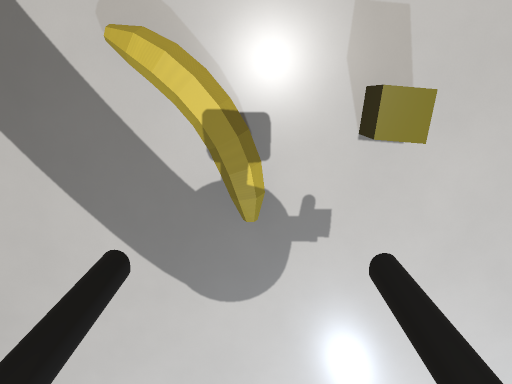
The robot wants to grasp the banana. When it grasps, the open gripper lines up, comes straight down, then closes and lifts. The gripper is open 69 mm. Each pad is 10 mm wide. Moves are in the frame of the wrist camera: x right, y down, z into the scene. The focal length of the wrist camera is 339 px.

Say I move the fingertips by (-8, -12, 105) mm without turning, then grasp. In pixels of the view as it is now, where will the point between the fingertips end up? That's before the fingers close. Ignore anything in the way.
(239, 207)

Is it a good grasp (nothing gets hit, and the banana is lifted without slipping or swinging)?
No.
